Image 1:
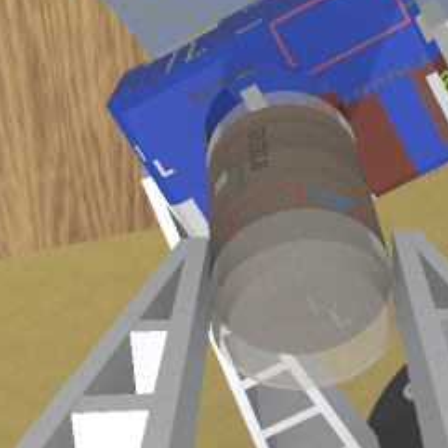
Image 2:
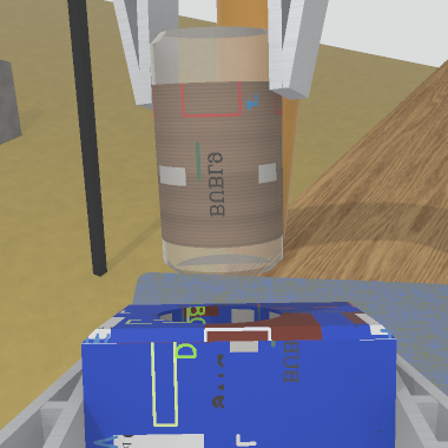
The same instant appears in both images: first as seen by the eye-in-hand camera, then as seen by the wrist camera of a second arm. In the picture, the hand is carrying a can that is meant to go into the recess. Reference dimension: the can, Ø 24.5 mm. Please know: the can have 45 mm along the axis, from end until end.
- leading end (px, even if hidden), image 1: [281, 151]
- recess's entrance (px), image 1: [277, 137]
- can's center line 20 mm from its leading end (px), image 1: [291, 219]
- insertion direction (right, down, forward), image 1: [-0.02, -0.33, 0.94]
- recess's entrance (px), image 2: [219, 313]
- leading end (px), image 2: [223, 266]
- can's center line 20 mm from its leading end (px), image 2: [220, 168]
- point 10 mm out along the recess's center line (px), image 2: [218, 265]
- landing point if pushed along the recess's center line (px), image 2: [224, 313]
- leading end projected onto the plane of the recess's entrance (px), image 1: [281, 132]

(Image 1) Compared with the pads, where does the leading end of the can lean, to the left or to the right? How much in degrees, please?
4 deg left

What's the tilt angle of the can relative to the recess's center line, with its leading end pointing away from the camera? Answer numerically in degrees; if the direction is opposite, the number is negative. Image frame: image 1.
-10

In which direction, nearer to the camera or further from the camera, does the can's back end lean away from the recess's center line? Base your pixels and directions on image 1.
further

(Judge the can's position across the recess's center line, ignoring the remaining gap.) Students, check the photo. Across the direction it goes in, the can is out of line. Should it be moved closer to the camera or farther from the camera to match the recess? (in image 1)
Farther

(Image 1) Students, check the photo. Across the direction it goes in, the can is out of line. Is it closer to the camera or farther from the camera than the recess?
Closer

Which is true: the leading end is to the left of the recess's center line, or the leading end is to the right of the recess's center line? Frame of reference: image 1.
right
